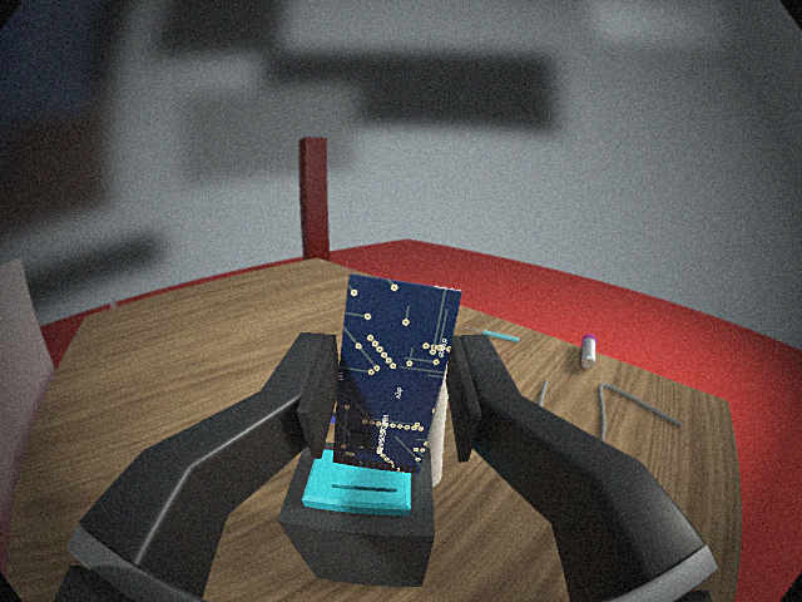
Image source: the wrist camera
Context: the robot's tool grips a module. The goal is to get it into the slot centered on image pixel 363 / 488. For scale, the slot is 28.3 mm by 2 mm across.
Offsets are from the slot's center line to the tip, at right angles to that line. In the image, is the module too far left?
No
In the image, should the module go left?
Yes
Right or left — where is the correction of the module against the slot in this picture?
Left
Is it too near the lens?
Yes
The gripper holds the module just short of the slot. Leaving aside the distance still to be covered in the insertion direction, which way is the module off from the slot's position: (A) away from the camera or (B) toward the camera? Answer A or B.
B
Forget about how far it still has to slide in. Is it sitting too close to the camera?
Yes
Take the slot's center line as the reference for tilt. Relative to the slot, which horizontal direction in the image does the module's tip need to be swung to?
Right
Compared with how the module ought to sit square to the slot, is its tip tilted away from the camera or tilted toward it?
Toward it
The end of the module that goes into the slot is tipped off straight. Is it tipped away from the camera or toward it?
toward
